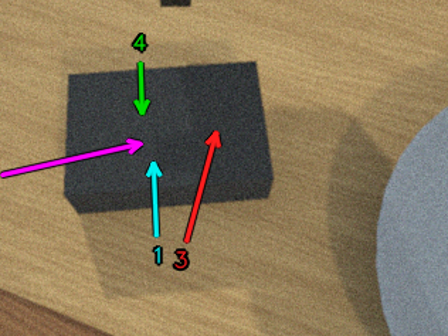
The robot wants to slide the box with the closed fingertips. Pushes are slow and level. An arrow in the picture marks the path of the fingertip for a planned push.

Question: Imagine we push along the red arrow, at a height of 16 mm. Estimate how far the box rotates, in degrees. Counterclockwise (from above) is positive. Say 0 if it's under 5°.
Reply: 26
